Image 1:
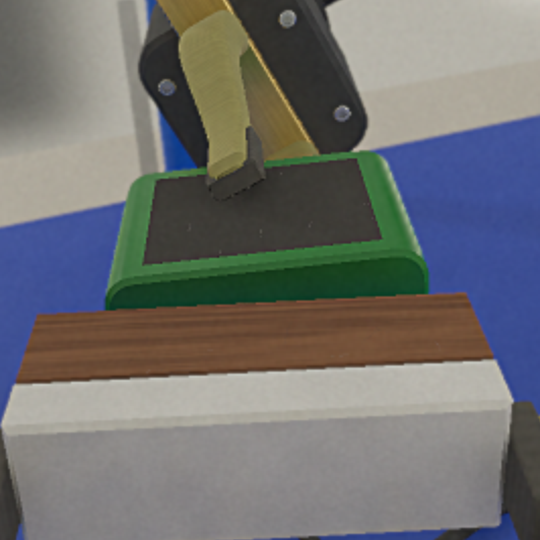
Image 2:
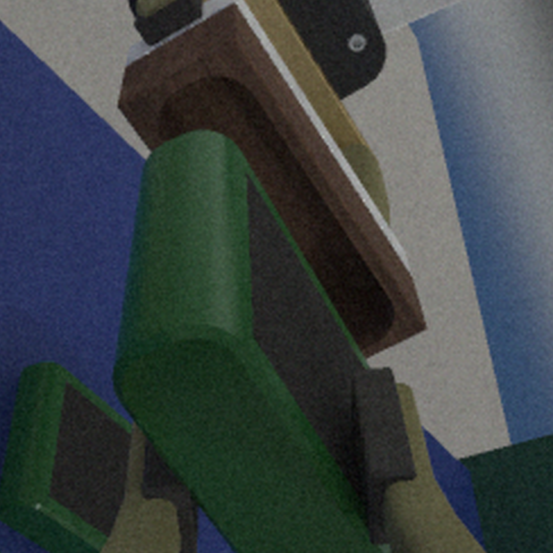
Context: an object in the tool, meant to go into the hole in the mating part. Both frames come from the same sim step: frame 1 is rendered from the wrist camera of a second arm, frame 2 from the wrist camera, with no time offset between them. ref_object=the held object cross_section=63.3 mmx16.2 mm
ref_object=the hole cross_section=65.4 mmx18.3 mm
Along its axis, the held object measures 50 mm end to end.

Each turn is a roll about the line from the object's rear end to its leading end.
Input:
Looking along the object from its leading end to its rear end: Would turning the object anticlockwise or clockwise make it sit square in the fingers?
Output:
anticlockwise
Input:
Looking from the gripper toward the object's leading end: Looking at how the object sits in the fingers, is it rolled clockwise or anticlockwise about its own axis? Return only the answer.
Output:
anticlockwise
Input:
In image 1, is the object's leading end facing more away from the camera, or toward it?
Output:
toward
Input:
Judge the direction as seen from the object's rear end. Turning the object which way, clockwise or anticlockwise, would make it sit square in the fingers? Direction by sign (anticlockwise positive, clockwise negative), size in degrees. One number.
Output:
-24
